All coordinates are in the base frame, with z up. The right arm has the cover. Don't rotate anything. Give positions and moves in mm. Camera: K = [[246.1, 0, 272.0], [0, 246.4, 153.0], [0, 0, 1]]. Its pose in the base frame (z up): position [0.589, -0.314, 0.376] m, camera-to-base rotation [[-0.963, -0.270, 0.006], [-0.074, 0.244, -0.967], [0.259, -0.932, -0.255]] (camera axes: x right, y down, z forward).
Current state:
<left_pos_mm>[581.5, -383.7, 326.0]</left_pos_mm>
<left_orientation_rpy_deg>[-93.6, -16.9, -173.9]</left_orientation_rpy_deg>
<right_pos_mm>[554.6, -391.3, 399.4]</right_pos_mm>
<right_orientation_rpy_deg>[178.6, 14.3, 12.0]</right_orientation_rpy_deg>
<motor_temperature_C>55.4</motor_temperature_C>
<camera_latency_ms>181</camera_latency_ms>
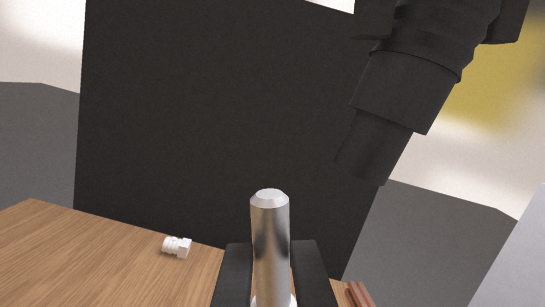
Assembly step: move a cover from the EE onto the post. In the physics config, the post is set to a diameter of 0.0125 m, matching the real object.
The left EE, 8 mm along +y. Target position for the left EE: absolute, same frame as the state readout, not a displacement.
[581.5, -375.7, 326.0]
